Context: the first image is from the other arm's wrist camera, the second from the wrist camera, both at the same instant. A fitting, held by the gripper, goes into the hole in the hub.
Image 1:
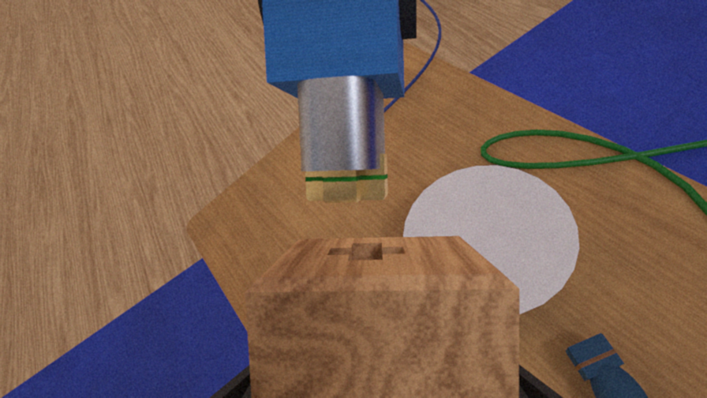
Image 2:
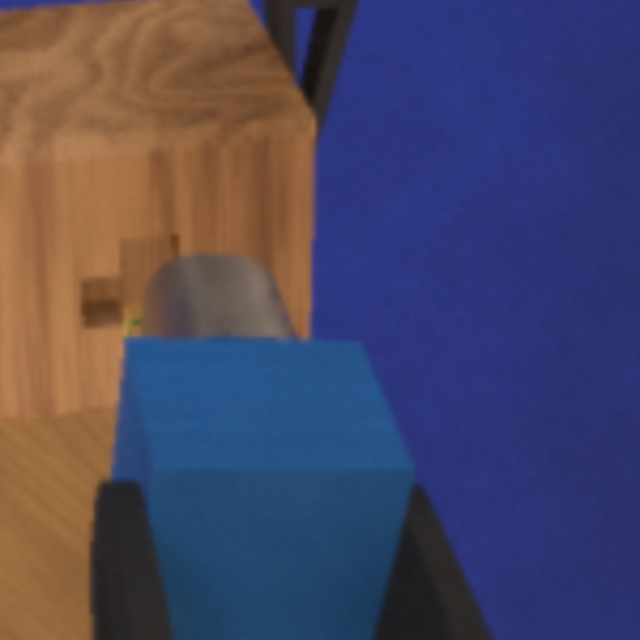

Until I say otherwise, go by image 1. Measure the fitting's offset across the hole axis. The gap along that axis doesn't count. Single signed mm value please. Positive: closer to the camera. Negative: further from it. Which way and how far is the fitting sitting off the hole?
2.9
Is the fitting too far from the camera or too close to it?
Too close to the camera, by 2.9 mm.
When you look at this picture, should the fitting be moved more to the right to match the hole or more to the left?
right
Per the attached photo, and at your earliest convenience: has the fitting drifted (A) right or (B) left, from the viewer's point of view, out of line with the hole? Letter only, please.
B
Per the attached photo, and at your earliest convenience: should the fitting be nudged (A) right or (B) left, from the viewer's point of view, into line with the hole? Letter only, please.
A
